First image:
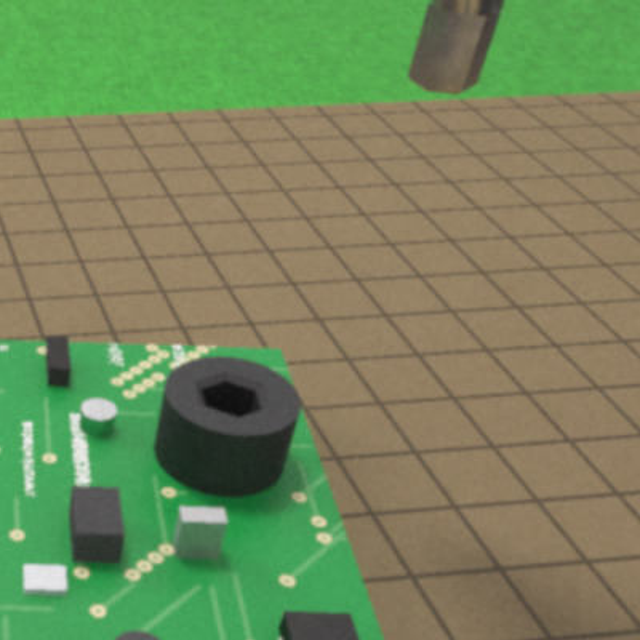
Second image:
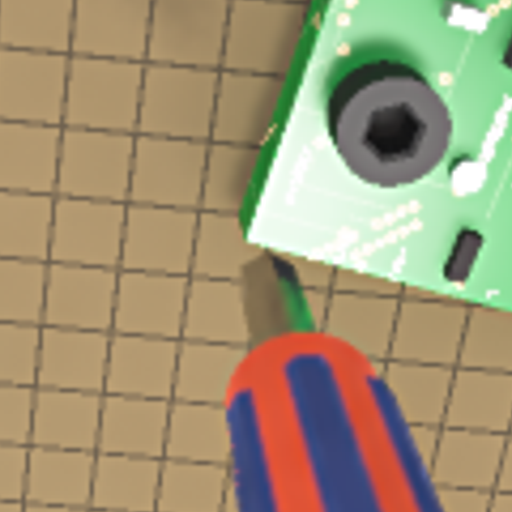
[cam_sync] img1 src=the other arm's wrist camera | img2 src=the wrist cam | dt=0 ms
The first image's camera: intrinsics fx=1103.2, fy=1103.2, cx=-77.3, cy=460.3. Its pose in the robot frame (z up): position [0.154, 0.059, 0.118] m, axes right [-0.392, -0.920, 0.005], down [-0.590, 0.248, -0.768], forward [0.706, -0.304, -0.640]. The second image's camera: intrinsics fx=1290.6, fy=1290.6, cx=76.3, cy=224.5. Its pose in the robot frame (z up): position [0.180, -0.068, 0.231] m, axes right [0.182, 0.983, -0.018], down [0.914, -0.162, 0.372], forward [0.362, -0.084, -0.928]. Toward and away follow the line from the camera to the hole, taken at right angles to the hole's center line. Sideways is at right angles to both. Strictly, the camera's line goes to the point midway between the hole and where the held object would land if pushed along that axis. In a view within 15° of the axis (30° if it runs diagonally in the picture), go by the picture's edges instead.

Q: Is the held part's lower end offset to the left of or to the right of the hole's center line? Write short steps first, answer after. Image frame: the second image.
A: Tip at (266, 277), hole at (393, 133)
Gap along the axis ≈ 39.6 mm
Pushed straight in, it lands at (238, 181)
Its miss has a component of 160.7 px to the left
Scale that way ≈ 6.07 px/mm
Offset = 160.7 / 6.07 = 26.5 mm
So: Left

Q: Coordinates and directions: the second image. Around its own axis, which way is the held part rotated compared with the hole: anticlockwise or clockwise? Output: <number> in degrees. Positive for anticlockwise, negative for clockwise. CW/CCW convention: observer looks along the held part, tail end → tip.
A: 15
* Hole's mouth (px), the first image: (232, 394)
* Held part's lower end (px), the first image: (440, 84)
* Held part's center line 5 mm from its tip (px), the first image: (452, 45)
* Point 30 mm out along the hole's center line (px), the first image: (276, 200)
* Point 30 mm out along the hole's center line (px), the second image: (437, 197)
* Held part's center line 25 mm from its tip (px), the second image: (290, 361)
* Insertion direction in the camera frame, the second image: [0.02, -0.37, 0.93]
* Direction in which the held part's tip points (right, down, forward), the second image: [0.02, -0.37, 0.93]
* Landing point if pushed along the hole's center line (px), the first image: (361, 340)

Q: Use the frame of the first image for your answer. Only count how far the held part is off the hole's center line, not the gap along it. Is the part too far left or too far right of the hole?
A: right
